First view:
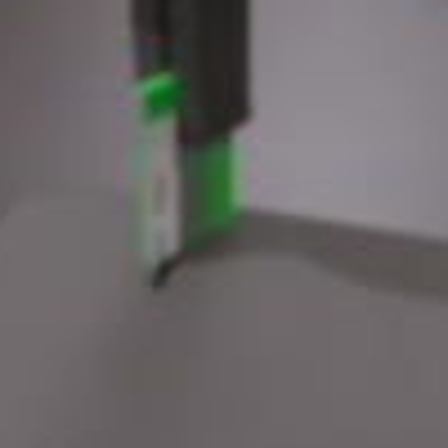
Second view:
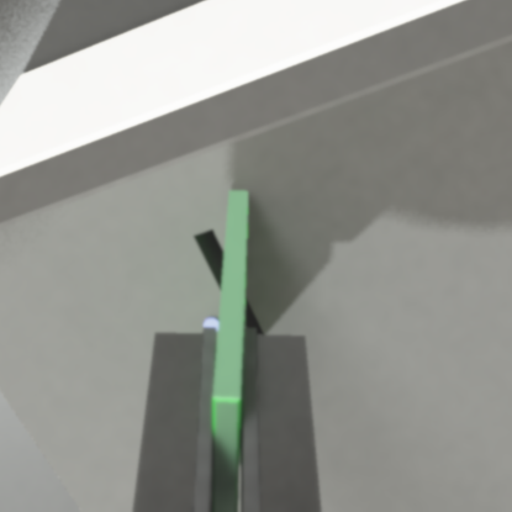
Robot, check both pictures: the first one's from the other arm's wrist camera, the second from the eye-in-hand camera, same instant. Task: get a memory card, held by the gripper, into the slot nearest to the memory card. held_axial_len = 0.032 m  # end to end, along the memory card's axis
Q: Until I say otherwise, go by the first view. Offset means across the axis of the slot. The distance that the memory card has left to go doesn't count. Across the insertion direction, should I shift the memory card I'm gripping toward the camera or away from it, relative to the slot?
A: I should shift it toward the camera.

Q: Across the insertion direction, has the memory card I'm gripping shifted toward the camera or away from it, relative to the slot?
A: It has shifted away from the camera.

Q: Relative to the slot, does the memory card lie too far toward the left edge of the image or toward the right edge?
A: It lies too far toward the right edge.

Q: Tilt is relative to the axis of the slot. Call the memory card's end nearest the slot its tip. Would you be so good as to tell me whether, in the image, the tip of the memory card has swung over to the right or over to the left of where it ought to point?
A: It has swung 2° over to the right.

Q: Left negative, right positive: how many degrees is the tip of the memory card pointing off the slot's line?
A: 2°

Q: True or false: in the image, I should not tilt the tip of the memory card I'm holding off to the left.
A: False

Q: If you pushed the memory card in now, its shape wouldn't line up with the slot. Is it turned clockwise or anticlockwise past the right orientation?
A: It's turned clockwise past it.

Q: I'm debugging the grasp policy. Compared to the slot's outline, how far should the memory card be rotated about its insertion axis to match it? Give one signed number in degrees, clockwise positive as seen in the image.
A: -23°
